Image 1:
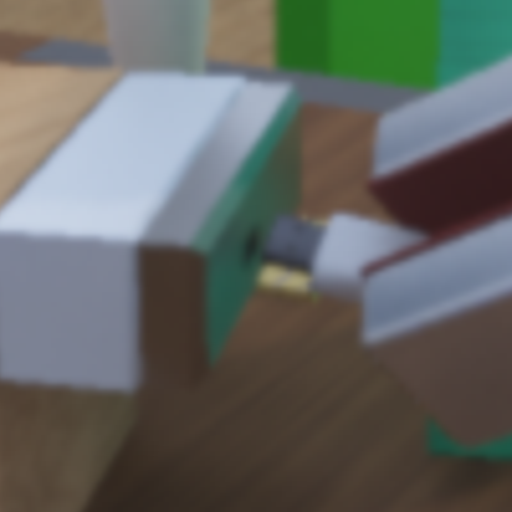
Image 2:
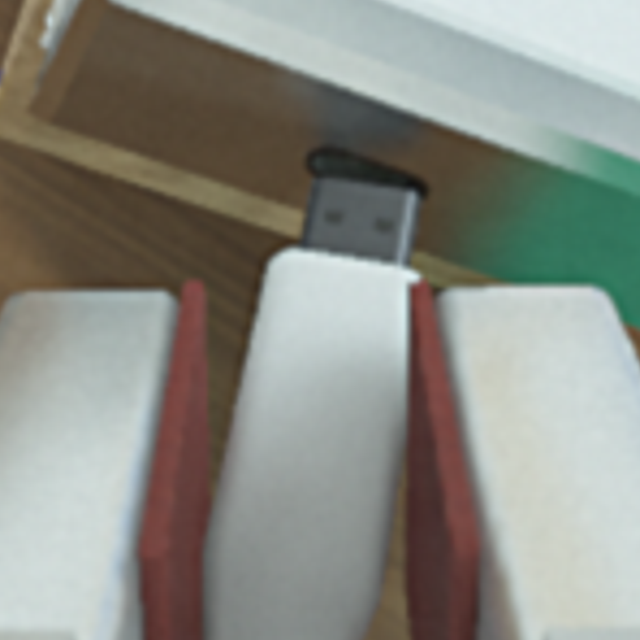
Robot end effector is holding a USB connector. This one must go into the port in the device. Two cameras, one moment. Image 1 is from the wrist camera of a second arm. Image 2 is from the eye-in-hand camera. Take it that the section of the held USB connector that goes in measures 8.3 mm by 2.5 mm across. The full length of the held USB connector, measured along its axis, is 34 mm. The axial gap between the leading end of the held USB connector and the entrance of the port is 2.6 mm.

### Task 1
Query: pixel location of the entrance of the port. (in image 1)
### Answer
[250, 246]
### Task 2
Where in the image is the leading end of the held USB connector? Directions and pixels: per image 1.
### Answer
[269, 238]
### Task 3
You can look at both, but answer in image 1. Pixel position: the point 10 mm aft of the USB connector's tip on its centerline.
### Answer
[345, 257]
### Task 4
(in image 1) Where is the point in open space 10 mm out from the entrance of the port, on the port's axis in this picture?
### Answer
[327, 252]
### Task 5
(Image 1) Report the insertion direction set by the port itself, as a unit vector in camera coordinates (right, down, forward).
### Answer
[-0.95, -0.08, 0.29]
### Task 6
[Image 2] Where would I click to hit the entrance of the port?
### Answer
[366, 176]
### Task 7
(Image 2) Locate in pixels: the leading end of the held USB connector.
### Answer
[366, 190]
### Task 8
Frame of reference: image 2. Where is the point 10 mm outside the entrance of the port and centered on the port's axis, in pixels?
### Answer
[357, 287]
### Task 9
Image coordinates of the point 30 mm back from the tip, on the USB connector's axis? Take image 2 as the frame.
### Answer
[284, 609]
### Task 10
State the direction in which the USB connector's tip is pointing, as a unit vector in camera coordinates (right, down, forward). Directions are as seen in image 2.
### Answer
[0.20, -0.80, 0.57]
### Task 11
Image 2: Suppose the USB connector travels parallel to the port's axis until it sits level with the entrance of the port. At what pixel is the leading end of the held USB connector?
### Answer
[368, 162]
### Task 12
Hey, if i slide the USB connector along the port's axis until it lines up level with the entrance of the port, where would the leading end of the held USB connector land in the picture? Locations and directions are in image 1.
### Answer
[249, 237]
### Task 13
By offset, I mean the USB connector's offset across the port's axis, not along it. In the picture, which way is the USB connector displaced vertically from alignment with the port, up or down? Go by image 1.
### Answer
Up
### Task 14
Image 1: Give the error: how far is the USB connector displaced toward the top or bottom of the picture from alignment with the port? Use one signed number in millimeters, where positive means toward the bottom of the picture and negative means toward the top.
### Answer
-1 mm
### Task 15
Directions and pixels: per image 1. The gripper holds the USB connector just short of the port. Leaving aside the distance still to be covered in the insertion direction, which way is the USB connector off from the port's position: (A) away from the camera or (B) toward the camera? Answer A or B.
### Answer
B
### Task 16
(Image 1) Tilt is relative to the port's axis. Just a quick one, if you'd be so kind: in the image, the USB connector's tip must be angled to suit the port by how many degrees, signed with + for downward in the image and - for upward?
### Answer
+10°
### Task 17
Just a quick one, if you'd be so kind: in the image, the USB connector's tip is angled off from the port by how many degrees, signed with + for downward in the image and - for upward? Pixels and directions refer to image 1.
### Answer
-10°
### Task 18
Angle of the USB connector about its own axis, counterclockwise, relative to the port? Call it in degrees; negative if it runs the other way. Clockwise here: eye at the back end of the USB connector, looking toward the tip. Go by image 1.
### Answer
25
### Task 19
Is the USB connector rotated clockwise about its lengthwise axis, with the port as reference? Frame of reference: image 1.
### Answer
no
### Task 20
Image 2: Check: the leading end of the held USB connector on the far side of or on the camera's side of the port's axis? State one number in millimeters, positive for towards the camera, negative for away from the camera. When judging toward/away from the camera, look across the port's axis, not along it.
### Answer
2
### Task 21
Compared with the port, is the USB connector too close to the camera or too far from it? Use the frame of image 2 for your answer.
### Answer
Too close
